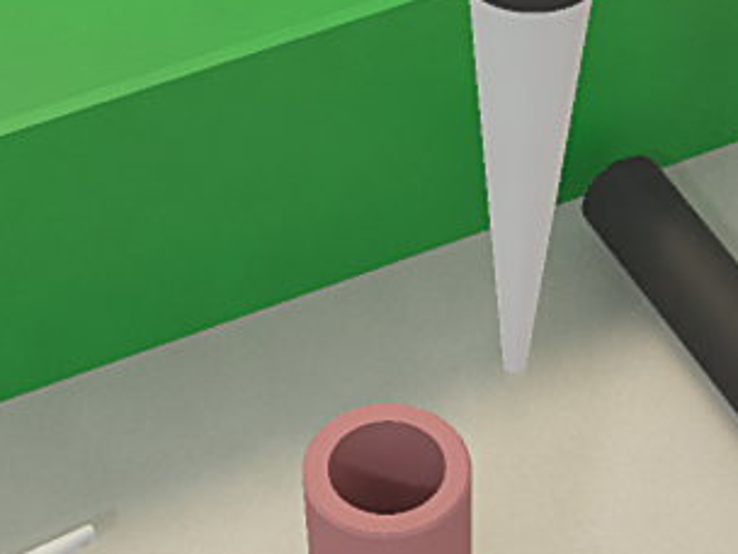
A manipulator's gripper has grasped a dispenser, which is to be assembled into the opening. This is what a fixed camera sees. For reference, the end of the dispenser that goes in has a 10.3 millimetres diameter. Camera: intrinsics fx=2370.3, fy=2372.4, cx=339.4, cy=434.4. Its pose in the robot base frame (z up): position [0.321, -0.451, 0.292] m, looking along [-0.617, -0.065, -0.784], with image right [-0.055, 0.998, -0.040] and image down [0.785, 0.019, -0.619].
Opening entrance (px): x=386, y=467
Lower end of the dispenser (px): x=514, y=365
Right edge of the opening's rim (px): x=446, y=466
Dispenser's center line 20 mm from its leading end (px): x=521, y=198
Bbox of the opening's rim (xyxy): [327, 420, 445, 514]
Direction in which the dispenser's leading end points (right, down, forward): [0.02, 0.71, 0.71]
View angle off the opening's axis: 38°
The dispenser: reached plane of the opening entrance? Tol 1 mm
No
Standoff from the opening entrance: 6.9 mm
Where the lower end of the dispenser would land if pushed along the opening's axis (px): x=513, y=412
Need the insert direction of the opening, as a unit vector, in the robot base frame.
[0.00, 0.00, -1.00]
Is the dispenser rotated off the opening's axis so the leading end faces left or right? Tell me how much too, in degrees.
1° left
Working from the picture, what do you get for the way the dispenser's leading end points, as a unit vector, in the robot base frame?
[0.12, -0.01, -0.99]
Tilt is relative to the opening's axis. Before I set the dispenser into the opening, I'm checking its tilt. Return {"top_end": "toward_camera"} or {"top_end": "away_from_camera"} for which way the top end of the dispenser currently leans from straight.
{"top_end": "away_from_camera"}
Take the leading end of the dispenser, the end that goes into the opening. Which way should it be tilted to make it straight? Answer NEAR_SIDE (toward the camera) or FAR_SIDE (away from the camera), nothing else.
FAR_SIDE
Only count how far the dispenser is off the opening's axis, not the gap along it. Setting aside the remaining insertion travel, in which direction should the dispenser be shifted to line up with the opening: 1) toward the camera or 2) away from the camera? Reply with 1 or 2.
1
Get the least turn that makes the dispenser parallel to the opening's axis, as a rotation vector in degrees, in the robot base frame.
[1, 7, 0]
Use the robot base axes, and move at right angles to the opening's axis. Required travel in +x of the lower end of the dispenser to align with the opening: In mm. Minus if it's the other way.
6.9
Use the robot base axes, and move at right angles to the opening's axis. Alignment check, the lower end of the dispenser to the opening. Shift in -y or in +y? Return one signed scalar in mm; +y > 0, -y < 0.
-11.8
